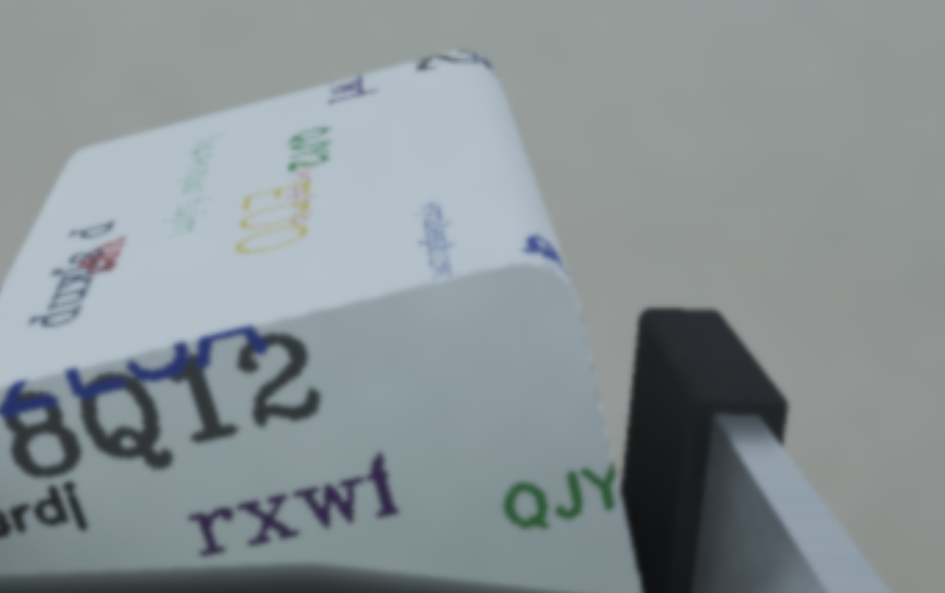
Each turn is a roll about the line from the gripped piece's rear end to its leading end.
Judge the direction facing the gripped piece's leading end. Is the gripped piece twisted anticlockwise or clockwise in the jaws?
Clockwise
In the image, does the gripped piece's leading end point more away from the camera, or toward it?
Away
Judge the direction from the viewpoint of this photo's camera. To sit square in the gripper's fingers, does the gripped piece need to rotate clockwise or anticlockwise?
Clockwise
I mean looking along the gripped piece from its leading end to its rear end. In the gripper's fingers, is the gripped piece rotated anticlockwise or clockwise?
Clockwise
